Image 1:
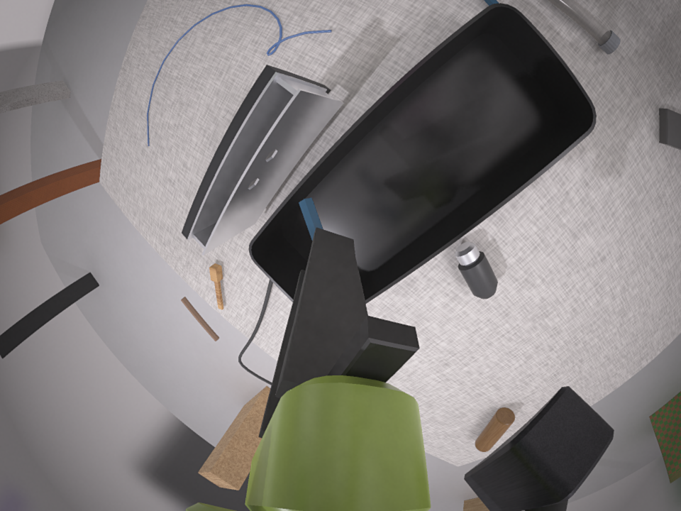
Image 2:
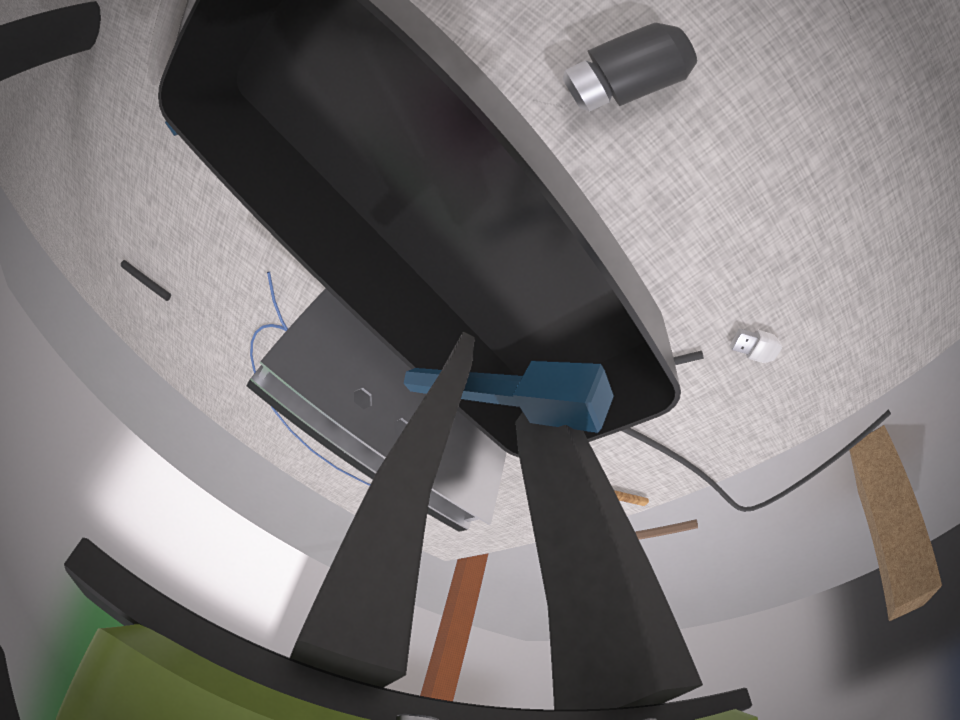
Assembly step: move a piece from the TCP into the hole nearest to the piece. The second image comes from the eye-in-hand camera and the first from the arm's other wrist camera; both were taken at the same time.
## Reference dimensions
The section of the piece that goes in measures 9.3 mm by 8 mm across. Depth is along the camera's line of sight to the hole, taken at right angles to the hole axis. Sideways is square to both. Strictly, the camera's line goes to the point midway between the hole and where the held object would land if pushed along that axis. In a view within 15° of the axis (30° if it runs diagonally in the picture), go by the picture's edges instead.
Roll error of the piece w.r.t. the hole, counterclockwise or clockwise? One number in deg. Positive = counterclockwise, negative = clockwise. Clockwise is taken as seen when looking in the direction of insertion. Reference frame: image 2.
0

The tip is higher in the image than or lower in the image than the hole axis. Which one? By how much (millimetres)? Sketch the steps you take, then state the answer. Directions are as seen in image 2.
Tip at (412, 379), hole at (363, 398)
Gap along the axis ≈ 36.1 mm
Pushed straight in, it lands at (368, 411)
Its miss has a component of 13.3 px down in the image
Scale that way ≈ 2.2 px/mm
Offset = 13.3 / 2.2 = 6.0 mm
So: 6.0 mm lower

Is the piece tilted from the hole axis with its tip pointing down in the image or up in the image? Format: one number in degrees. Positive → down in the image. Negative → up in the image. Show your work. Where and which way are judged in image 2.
Tip at (412, 379)
50 mm back along its center line: (518, 391)
If it were straight, that would be at (505, 314)
The difference has a component of 68.4 px down in the image
At about 3.27 px/mm, that's 68.4 / 3.27 = 20.9 mm
Its rear end leans asin(20.9 / 50) = 25° that way, so its tip points up in the image
So: -25
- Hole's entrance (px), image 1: (271, 155)
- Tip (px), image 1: (305, 200)
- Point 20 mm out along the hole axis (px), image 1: (294, 175)
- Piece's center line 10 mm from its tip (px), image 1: (311, 216)
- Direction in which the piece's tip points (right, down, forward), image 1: [-0.35, -0.94, 0.05]
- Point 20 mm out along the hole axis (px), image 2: (385, 381)
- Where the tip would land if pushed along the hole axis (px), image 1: (263, 162)
